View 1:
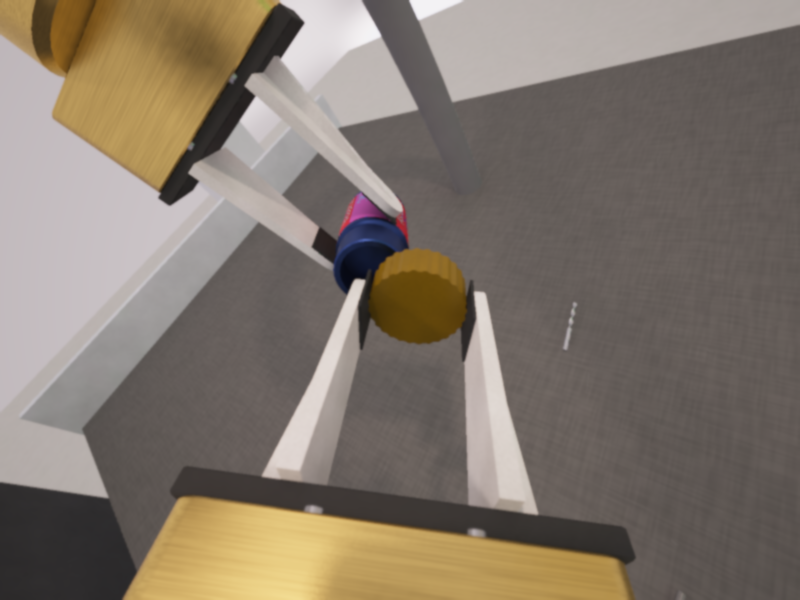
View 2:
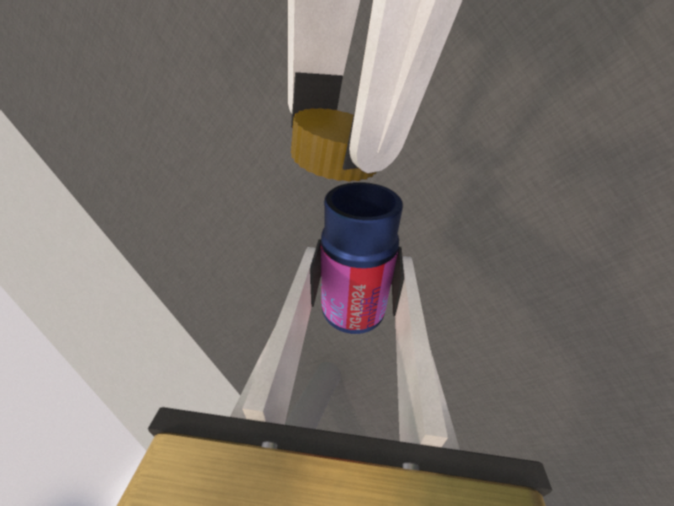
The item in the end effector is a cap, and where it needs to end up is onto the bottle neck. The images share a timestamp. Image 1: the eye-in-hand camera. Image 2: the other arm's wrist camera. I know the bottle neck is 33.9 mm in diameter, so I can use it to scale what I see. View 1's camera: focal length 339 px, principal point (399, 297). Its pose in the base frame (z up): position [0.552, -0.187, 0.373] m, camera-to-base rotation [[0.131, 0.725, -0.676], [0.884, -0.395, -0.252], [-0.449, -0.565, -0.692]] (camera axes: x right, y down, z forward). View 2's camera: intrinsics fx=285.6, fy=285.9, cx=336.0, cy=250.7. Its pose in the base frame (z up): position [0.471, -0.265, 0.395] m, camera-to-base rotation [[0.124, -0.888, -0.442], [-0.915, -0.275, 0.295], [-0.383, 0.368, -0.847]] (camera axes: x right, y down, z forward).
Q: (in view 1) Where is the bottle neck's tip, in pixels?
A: (370, 273)

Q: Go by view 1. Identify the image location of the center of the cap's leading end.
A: (419, 287)

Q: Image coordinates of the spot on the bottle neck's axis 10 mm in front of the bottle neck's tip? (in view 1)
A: (368, 285)

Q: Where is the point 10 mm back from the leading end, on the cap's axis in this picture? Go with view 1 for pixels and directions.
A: (417, 302)

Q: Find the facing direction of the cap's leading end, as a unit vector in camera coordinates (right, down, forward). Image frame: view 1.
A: [0.11, -0.64, 0.76]

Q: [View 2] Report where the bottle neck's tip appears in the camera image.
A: (363, 199)

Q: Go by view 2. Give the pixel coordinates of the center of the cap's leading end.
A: (335, 159)

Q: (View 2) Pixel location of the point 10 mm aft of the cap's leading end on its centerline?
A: (339, 137)

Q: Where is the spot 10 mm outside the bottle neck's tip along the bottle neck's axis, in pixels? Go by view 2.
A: (365, 177)

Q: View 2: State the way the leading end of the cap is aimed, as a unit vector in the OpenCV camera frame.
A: [-0.18, 0.73, 0.65]

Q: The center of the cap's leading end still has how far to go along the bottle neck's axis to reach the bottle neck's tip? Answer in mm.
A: 10.1 mm

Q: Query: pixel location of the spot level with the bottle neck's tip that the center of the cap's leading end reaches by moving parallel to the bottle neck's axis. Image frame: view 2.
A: (334, 179)

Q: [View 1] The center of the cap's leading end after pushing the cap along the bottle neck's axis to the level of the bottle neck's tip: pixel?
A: (417, 275)

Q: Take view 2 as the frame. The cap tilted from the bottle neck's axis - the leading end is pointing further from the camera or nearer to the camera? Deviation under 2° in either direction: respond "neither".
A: neither

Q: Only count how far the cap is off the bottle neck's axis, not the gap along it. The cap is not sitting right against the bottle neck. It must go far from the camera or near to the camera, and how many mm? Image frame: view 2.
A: Near to the camera, by 17.2 mm.

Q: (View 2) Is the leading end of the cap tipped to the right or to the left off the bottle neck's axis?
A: Left

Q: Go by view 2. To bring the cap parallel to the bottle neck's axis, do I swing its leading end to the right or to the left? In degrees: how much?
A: 9° right

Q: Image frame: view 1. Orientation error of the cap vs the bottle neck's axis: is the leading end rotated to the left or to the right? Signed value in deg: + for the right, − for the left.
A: +7
